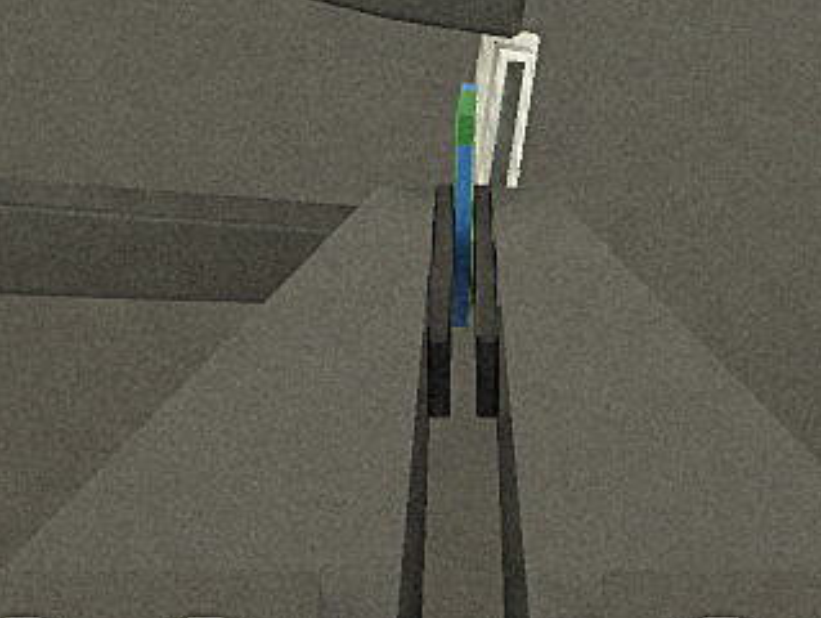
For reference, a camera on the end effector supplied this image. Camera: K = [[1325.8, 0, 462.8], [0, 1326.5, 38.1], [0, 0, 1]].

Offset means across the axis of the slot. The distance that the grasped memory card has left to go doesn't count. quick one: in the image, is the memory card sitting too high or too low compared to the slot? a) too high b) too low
b

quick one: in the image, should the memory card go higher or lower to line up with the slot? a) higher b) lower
a

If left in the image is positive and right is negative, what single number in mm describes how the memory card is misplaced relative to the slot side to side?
+5.1 mm

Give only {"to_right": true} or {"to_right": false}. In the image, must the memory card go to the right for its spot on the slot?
{"to_right": true}

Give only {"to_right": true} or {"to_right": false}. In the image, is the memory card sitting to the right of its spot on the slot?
{"to_right": false}

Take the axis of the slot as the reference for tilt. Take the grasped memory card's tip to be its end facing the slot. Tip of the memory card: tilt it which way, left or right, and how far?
3° to the left

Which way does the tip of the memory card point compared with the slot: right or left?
Right

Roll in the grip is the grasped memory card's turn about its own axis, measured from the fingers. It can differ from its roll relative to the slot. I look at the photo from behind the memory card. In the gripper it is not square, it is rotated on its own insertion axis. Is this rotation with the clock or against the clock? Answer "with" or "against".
with

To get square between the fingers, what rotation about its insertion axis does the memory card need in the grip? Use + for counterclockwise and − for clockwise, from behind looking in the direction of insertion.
2°

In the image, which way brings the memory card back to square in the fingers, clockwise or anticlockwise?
anticlockwise

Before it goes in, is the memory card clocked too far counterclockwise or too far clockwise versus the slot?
counterclockwise
